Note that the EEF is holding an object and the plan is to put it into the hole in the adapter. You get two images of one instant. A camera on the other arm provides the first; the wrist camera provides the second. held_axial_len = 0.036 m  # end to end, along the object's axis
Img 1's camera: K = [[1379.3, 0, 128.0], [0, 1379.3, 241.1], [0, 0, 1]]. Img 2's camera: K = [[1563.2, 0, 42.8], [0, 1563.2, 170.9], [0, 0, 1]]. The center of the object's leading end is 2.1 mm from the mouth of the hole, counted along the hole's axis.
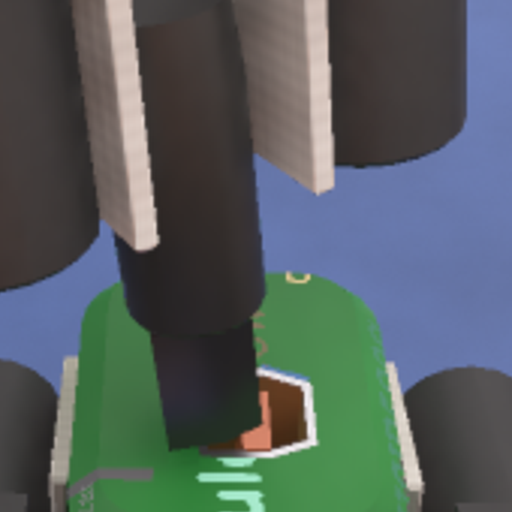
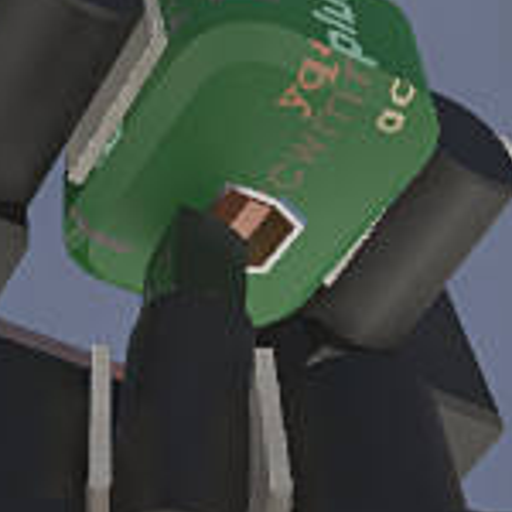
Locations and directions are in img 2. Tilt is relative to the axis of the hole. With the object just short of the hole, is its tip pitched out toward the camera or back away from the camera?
Back away from the camera
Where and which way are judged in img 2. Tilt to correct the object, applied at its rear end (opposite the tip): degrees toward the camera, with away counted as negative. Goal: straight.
-4°
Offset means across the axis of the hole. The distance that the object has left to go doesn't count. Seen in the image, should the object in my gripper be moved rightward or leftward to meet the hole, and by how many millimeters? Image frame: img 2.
Rightward, 4.1 mm
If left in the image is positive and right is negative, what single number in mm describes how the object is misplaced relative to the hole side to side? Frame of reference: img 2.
+4.1 mm
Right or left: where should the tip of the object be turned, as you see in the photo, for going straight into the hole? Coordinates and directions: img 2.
left
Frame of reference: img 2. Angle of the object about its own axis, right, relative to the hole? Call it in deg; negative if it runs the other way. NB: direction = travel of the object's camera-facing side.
-7
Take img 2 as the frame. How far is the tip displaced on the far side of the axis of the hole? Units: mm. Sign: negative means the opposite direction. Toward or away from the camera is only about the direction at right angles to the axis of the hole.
-0.7
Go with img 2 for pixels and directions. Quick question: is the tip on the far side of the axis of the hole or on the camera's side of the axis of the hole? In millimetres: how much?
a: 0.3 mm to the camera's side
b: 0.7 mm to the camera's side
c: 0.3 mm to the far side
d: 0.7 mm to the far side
b
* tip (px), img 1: (210, 408)
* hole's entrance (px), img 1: (256, 412)
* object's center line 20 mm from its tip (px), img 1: (182, 199)
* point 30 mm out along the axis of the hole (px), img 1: (281, 85)
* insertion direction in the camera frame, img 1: [0.00, 0.79, 0.61]
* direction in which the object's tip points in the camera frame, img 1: [0.13, 0.79, 0.60]
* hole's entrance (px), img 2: (243, 233)
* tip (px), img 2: (199, 247)
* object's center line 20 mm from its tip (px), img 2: (186, 401)
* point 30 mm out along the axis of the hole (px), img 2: (273, 491)
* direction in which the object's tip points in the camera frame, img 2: [0.14, -0.59, 0.80]
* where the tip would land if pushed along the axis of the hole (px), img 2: (198, 232)
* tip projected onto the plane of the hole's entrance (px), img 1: (209, 428)
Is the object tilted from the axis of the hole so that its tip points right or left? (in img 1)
right
